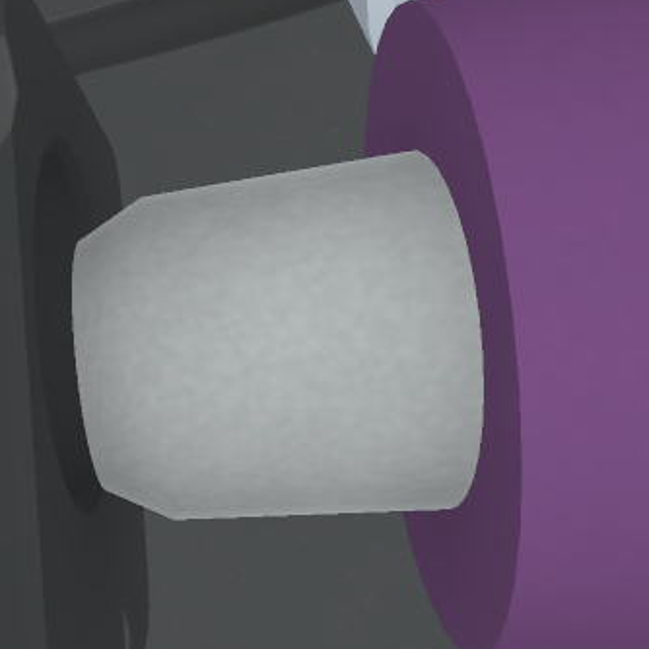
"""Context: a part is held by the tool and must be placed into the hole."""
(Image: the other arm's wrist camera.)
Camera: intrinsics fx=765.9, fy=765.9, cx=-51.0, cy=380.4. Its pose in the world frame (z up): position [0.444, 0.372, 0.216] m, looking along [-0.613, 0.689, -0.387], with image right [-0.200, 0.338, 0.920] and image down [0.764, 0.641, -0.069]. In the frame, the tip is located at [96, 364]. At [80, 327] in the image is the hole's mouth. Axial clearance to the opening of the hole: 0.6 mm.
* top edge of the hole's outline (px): [66, 151]
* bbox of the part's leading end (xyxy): [72, 240, 115, 490]
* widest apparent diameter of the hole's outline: 357 px
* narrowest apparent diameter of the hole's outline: 67 px
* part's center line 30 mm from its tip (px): [543, 318]
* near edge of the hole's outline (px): [39, 325]
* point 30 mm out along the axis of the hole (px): [553, 283]
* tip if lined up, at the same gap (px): [87, 326]
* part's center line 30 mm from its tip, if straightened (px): [549, 331]
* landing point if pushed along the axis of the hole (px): [89, 365]
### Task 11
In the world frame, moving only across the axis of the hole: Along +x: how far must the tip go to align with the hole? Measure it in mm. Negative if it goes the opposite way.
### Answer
0
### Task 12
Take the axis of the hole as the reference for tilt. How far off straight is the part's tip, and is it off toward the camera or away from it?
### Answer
2°, toward the camera
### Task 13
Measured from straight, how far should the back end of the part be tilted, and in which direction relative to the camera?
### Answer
2°, toward the camera
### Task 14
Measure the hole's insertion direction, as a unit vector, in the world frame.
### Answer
[0.03, -0.03, -1.00]
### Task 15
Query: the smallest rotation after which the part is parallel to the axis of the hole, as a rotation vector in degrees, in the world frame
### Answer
[0, 2, 0]
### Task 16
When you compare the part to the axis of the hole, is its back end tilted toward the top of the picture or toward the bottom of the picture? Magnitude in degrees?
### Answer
up, 2°
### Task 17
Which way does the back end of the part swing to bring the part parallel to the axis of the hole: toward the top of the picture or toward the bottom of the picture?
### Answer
down
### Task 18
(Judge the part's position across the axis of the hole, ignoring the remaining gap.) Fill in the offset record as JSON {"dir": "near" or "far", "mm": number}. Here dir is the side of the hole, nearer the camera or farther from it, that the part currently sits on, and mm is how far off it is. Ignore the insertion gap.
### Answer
{"dir": "far", "mm": 3}
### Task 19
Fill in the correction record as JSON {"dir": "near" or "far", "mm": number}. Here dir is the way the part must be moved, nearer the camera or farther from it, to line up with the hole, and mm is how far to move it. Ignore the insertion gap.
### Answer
{"dir": "near", "mm": 3}
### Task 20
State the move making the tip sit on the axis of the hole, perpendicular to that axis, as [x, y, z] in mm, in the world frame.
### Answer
[-0.3, -4.1, 0.1]
